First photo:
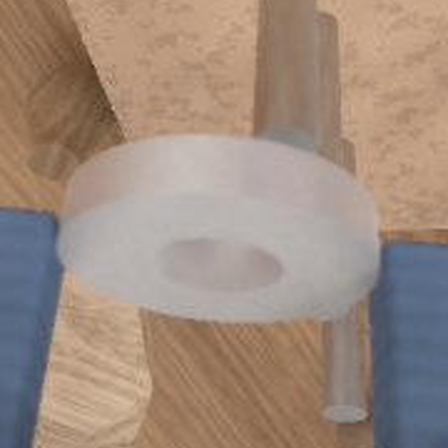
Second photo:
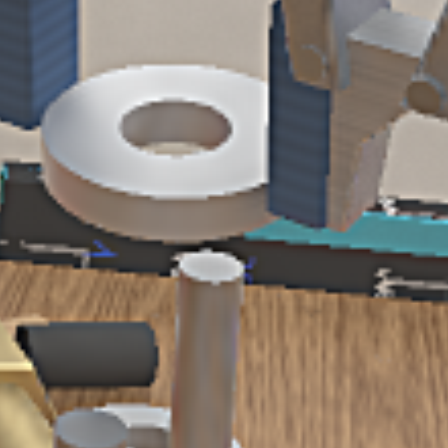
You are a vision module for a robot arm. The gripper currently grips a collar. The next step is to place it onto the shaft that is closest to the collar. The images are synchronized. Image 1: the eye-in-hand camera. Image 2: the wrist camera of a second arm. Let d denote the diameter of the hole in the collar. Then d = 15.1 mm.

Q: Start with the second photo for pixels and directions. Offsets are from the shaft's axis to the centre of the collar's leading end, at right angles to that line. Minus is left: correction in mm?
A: 6 mm
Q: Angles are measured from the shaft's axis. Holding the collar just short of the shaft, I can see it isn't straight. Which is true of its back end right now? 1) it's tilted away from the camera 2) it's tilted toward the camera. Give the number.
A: 2
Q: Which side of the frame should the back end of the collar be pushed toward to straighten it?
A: Right
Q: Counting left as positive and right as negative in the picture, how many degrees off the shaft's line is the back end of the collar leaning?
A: 3°
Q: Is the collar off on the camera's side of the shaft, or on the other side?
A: the other side
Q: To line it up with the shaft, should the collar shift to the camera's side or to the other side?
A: the camera's side
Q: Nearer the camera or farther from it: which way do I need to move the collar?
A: Nearer the camera.
